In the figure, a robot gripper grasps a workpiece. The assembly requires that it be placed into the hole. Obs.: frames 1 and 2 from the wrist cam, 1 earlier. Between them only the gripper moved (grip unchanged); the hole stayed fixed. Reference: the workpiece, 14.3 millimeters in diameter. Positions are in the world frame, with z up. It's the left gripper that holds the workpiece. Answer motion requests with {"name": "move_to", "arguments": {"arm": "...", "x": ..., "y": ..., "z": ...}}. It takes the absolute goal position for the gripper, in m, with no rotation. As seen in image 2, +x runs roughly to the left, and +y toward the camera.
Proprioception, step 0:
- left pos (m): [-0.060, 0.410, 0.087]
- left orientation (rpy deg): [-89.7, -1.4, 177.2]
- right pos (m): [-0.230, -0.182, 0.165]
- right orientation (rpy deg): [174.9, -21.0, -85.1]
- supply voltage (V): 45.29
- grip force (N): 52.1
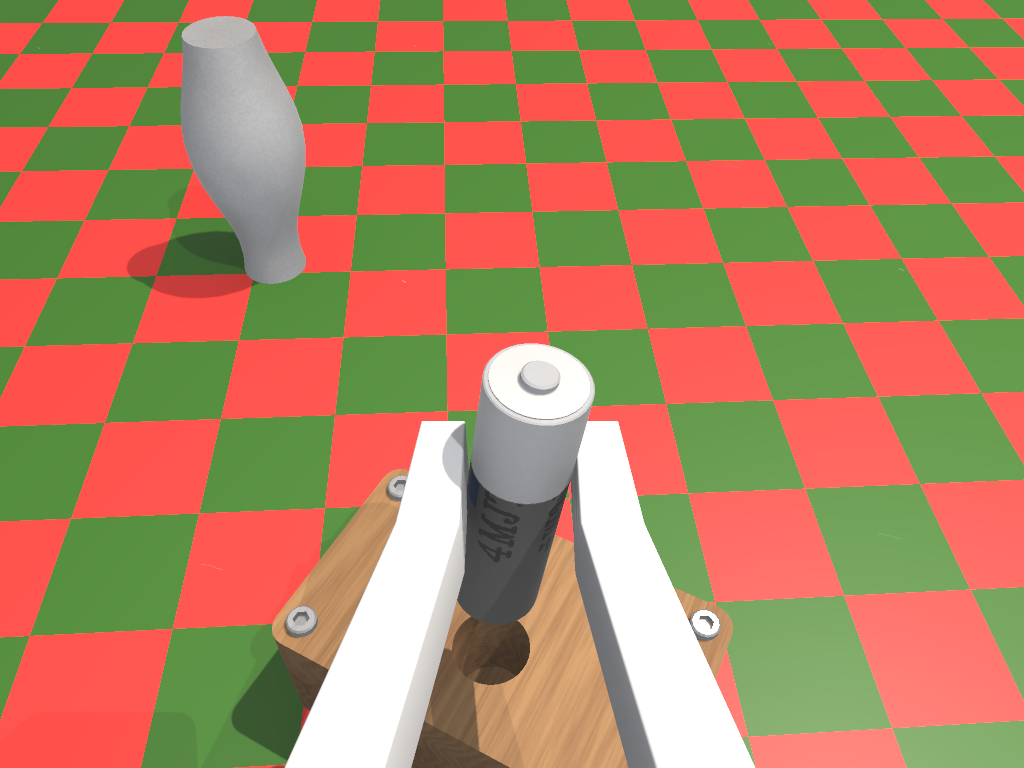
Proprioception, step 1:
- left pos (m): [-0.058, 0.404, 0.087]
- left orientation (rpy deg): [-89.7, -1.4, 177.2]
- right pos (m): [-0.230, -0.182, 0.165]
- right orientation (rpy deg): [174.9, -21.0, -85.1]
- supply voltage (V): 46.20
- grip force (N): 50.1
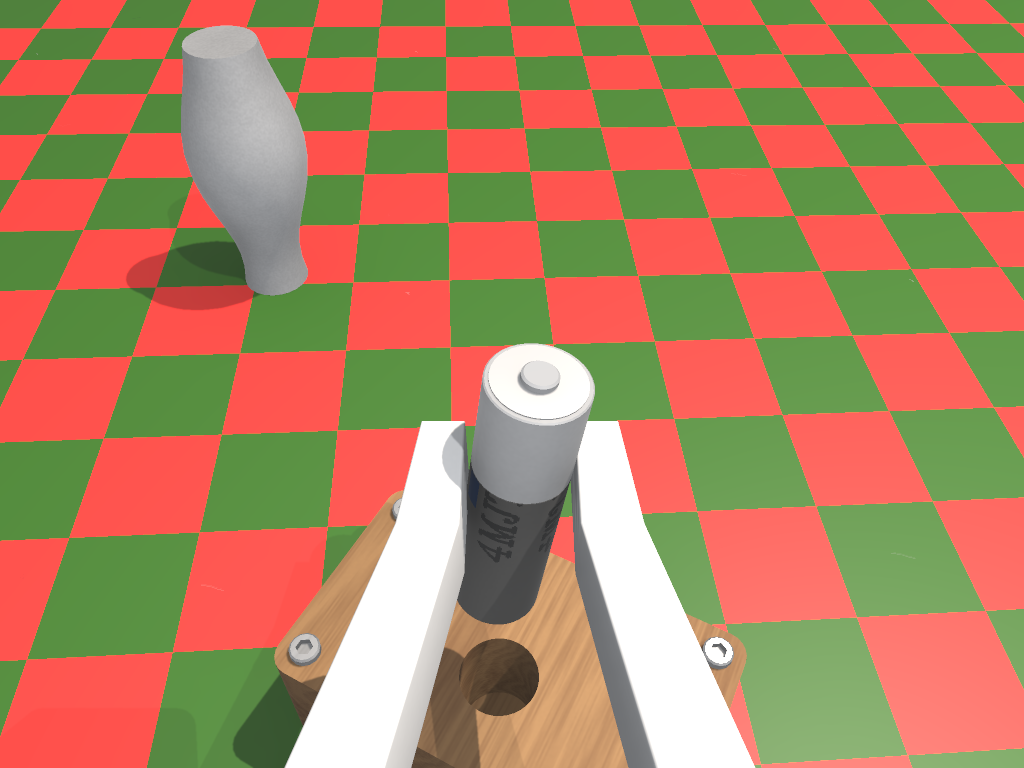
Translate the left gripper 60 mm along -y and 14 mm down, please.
{"name": "move_to", "arguments": {"arm": "left", "x": -0.058, "y": 0.344, "z": 0.073}}

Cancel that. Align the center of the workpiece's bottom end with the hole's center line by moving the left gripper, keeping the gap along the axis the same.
{"name": "move_to", "arguments": {"arm": "left", "x": -0.059, "y": 0.407, "z": 0.087}}

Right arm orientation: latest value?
[174.9, -21.0, -85.1]
